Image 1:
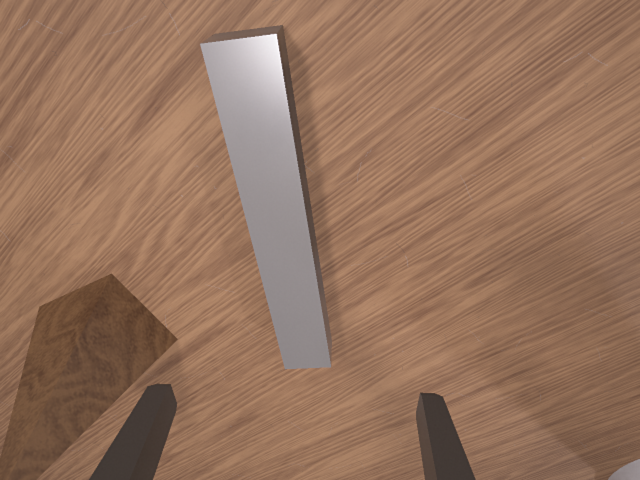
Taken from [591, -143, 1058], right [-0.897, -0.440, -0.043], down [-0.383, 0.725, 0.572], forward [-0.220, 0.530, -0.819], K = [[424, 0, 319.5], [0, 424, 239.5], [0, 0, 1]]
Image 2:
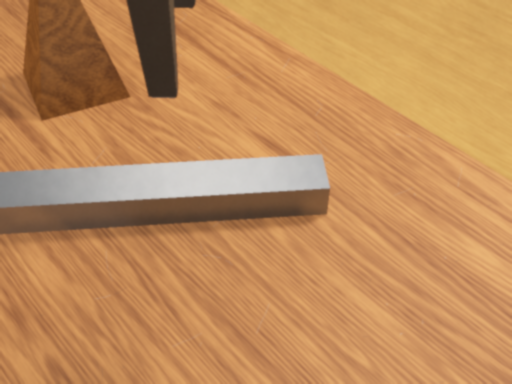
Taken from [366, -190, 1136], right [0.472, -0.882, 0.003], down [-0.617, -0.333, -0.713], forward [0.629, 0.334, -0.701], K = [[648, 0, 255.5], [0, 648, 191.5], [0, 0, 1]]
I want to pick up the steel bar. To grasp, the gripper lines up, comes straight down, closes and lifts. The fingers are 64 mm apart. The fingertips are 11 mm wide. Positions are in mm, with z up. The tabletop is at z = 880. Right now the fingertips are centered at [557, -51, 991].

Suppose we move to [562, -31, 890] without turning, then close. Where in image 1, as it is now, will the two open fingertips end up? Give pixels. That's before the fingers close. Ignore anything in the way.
[220, 231] and [353, 233]

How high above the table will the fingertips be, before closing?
10 mm

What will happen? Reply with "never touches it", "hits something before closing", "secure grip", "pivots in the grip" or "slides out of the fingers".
secure grip
